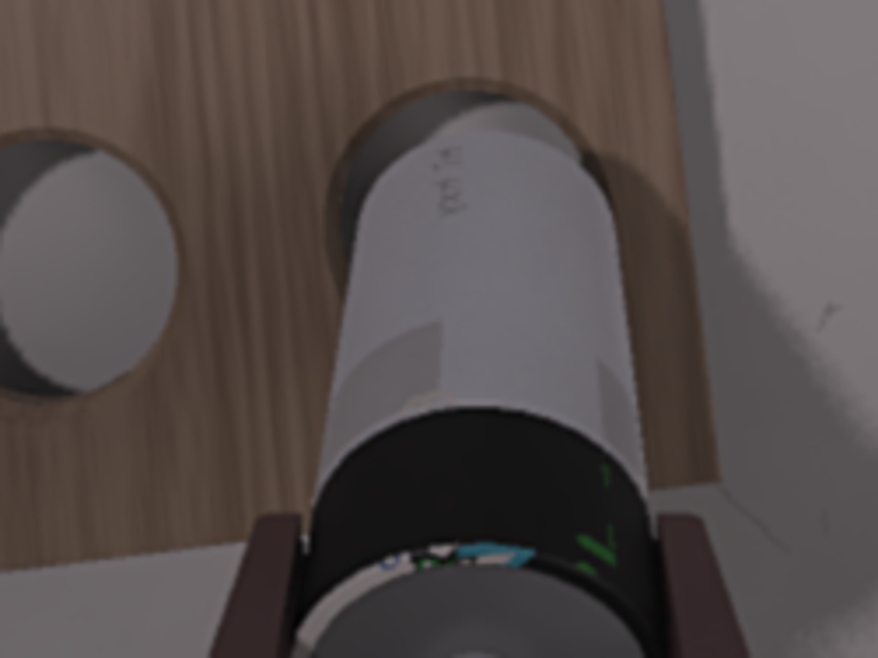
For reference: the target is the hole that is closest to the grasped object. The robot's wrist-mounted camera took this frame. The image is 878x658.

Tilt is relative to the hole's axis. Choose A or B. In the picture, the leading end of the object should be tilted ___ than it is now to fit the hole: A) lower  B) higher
A
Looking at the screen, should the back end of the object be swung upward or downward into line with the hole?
upward
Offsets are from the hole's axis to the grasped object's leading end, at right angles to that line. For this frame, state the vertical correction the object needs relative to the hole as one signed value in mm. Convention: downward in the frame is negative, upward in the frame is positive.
-1.2 mm
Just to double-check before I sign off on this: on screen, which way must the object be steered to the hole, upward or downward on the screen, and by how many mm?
Downward, 1.2 mm
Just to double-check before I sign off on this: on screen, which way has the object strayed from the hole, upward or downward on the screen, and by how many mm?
Upward, 1.2 mm
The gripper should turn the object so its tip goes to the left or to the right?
So the tip goes to the left.
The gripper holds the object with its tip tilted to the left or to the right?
The tip is tilted to the right.
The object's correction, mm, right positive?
-1.6 mm
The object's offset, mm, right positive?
1.6 mm
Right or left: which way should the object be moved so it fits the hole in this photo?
left
